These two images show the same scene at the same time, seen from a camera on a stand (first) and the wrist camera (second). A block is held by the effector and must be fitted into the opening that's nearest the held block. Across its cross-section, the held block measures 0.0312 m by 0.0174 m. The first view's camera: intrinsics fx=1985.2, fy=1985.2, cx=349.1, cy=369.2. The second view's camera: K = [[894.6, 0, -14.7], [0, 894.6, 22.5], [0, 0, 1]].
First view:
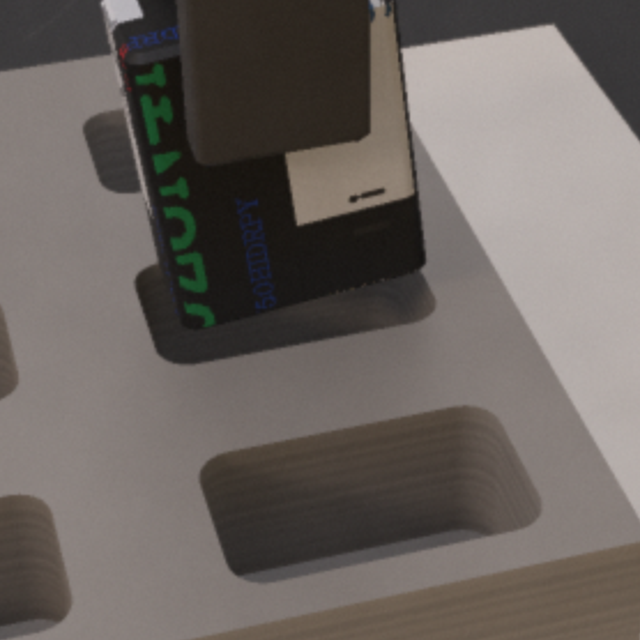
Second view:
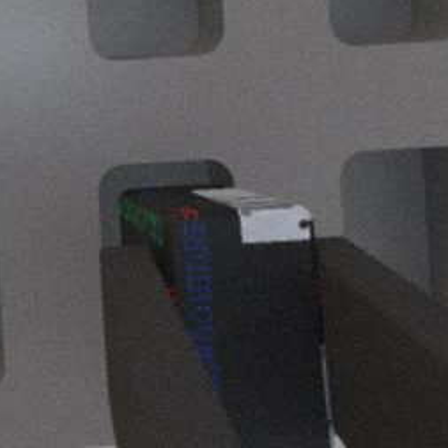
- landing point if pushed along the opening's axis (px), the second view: (176, 281)
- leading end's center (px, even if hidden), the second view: (180, 287)
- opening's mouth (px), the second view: (171, 273)
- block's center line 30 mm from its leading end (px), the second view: (231, 332)
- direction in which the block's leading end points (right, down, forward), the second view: [0.01, 0.11, 0.99]
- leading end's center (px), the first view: (291, 266)

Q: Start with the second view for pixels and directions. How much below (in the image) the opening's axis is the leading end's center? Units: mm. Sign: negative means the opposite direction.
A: 1

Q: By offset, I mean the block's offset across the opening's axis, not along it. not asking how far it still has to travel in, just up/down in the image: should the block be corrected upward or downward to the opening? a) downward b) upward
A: b
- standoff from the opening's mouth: 3 mm
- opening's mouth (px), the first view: (283, 292)
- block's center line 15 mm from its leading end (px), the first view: (274, 165)
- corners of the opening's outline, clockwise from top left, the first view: (128, 268), (394, 220), (445, 316), (162, 370)
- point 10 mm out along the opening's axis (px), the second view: (183, 291)
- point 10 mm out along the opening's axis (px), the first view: (280, 226)

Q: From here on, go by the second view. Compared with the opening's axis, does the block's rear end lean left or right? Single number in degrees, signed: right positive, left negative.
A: 1
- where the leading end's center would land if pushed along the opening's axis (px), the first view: (292, 287)

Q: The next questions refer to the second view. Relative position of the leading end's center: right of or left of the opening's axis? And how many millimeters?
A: right, 1 mm

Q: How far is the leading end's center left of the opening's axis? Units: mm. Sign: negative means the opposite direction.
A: -1

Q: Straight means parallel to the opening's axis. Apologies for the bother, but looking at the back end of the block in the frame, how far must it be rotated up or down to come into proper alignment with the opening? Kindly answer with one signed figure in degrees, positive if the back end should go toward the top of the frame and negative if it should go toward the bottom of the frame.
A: -5°

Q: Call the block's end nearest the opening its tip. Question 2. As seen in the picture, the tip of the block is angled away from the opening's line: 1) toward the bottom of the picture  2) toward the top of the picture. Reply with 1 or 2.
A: 1
